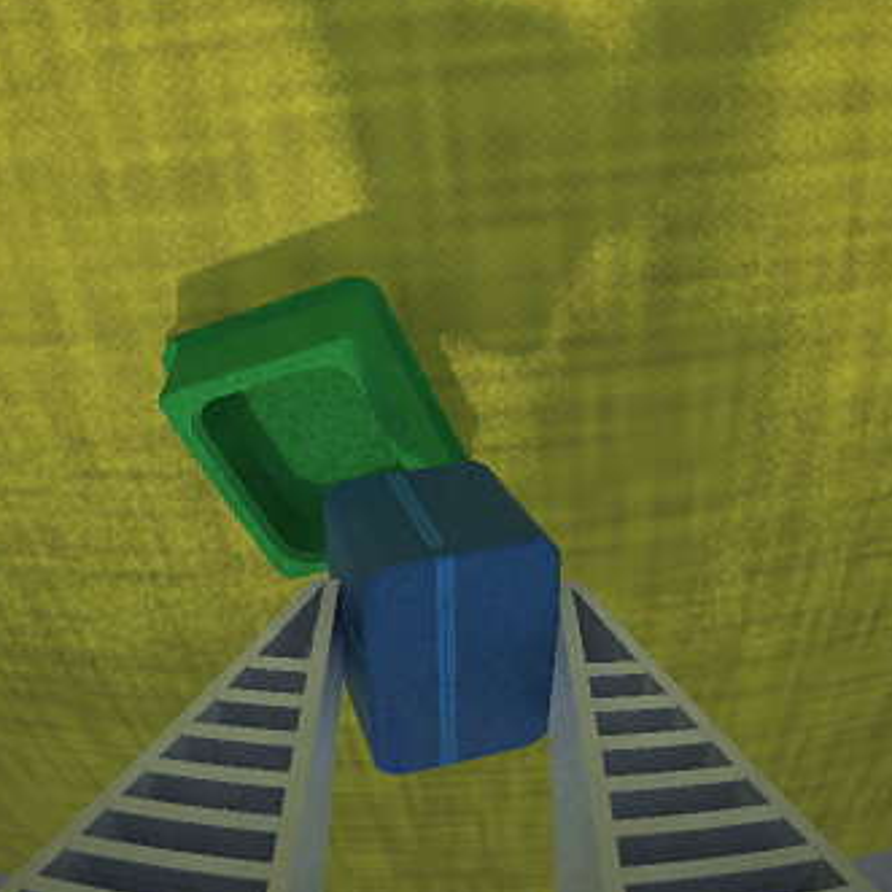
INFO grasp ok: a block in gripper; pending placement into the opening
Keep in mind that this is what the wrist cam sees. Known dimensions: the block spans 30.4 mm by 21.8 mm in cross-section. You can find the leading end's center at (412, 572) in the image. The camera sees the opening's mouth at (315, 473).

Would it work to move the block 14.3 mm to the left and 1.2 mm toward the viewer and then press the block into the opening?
No. Tilt the block's tail end 16° to the left and 18° away from the viewer, pivoting on its leading end. Twist it 23° anticlockwise, as seen from its tail end. Then make that move, and push it straight in.
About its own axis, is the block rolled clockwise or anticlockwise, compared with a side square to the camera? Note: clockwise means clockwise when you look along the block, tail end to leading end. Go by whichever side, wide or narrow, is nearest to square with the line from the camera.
Clockwise
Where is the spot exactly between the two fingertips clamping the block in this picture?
(446, 618)
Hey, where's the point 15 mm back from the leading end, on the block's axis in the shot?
(449, 637)
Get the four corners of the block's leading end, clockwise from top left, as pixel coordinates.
(325, 484), (489, 459), (488, 645), (340, 673)
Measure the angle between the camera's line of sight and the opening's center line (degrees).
43
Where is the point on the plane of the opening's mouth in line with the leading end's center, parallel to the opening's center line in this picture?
(416, 490)
